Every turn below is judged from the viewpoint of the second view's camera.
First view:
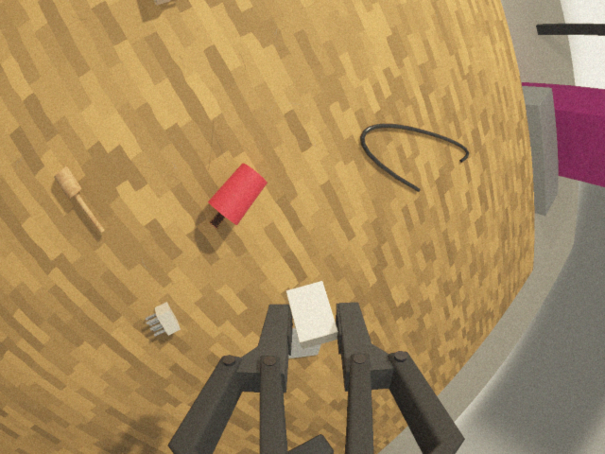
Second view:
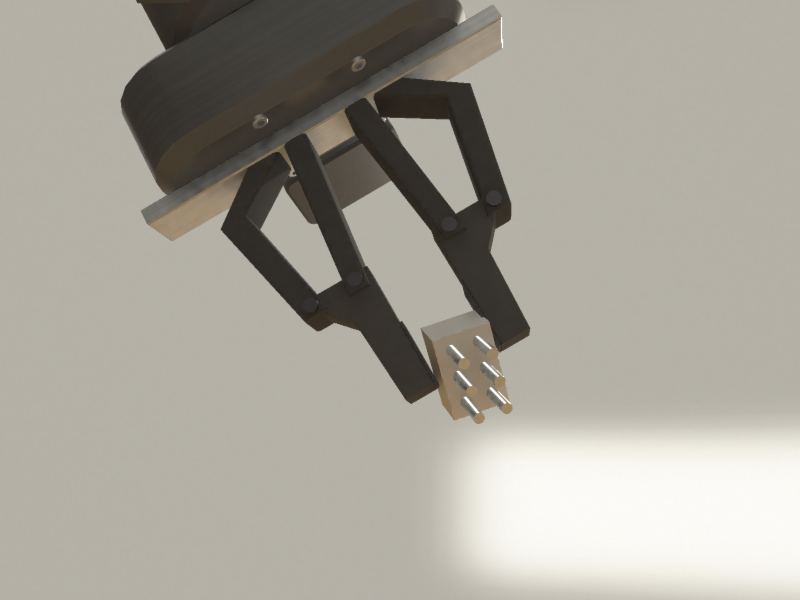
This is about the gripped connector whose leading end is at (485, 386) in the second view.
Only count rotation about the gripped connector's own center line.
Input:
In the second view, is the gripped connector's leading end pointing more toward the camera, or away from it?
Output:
Toward
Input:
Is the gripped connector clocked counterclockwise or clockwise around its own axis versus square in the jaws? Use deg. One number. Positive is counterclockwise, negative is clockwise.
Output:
-14
